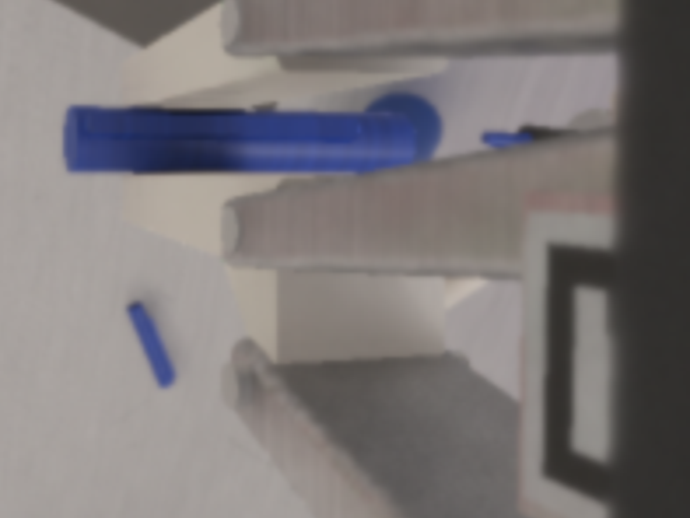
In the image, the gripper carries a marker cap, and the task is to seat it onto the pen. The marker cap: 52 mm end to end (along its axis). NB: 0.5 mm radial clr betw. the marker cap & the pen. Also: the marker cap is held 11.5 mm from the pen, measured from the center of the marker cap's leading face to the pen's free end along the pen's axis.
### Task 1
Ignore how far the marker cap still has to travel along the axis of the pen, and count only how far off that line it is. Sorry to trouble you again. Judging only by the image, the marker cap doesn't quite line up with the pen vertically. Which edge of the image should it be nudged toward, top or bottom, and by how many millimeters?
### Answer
Top, 3.0 mm
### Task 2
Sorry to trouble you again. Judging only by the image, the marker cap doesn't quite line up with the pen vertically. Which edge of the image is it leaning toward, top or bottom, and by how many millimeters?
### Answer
Bottom, 3.0 mm
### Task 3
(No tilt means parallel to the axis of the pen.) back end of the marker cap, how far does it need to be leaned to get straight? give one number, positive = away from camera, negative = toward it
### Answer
+2°
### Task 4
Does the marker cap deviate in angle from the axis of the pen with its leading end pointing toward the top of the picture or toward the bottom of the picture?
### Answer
Up
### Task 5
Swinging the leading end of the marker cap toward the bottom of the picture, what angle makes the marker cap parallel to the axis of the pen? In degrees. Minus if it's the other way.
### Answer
7
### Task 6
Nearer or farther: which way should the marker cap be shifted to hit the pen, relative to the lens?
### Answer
Nearer
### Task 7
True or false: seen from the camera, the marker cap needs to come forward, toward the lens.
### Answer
True
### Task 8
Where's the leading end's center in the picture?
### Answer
(398, 144)
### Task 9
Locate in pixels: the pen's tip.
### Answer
(484, 137)
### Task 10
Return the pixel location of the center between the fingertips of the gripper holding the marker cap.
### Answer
(178, 141)
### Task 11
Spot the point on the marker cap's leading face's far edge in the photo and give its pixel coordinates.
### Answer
(382, 141)
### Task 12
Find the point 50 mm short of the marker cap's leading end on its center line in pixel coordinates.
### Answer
(83, 139)
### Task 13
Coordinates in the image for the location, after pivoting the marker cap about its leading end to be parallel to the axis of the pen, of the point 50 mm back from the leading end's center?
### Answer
(84, 97)
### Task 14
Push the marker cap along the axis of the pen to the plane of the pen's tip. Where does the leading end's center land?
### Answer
(464, 154)
